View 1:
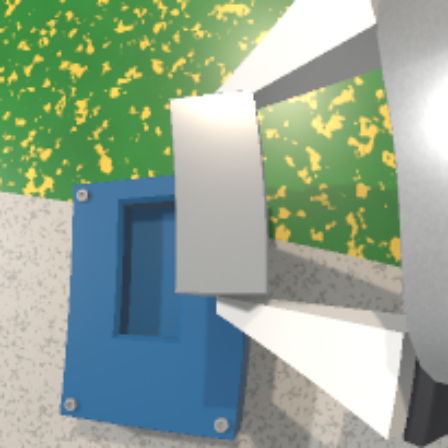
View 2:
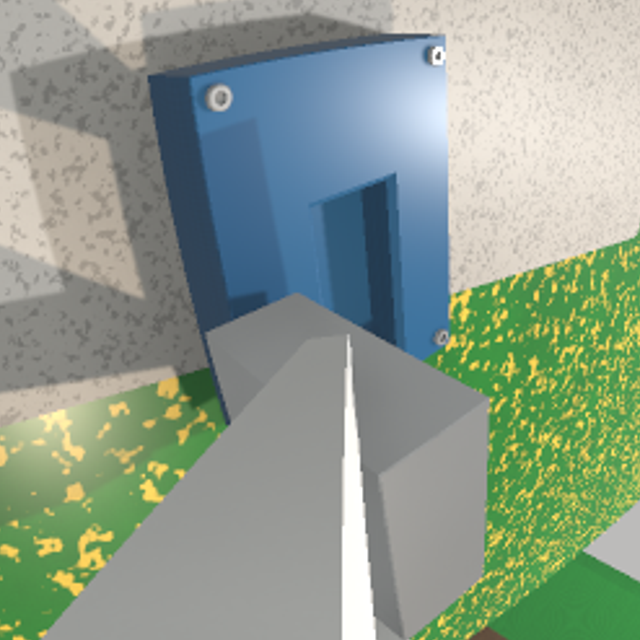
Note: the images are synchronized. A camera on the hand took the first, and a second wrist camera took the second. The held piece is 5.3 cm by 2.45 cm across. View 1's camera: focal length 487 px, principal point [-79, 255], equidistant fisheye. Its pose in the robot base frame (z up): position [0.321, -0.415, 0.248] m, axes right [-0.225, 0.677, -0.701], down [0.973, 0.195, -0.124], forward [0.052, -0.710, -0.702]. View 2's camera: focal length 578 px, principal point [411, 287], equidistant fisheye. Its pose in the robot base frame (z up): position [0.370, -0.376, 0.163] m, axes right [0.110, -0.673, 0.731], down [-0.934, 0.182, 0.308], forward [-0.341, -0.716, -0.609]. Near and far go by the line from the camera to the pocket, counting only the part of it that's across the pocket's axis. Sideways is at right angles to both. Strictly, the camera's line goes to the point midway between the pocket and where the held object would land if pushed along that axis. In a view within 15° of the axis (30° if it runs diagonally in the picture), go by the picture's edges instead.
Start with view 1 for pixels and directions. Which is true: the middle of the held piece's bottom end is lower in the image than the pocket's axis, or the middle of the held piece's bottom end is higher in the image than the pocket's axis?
Higher

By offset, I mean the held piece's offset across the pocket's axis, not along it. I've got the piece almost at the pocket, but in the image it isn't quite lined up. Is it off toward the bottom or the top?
top

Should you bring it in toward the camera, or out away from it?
Out away from it

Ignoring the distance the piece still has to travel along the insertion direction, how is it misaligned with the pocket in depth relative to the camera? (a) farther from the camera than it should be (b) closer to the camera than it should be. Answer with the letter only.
b

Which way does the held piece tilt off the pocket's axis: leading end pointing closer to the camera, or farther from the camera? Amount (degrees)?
Farther, 4.2 deg

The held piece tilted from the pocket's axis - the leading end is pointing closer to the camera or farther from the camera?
Farther
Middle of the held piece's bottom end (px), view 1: [236, 223]
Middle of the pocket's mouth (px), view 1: [149, 267]
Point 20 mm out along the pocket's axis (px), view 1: [133, 262]
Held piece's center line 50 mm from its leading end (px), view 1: [222, 196]
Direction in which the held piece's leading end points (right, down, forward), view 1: [0.66, 0.09, 0.75]
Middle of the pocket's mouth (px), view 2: [363, 288]
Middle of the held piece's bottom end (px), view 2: [273, 403]
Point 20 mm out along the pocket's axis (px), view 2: [417, 313]
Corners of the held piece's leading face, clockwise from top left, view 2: [204, 332], [296, 291], [328, 456], [256, 499]
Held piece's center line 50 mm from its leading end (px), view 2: [411, 515]
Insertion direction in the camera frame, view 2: [-0.73, -0.31, 0.61]
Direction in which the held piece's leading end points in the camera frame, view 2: [-0.69, -0.30, 0.66]
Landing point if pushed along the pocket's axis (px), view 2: [264, 396]
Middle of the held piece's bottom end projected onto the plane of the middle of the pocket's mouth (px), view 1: [237, 225]

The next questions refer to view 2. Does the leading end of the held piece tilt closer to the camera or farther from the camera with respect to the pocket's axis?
Farther

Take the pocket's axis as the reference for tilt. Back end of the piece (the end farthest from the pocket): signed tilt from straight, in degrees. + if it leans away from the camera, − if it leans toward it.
-3.9°

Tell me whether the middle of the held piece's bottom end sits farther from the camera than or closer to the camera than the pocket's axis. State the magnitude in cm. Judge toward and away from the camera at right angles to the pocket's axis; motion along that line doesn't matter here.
Closer, 1.2 cm

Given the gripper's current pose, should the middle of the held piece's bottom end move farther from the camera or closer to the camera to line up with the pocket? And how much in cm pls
Farther, 1.2 cm

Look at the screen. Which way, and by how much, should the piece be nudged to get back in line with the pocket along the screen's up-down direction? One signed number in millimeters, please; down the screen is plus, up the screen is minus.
-38 mm

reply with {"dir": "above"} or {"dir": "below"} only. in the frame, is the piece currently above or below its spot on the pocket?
{"dir": "below"}
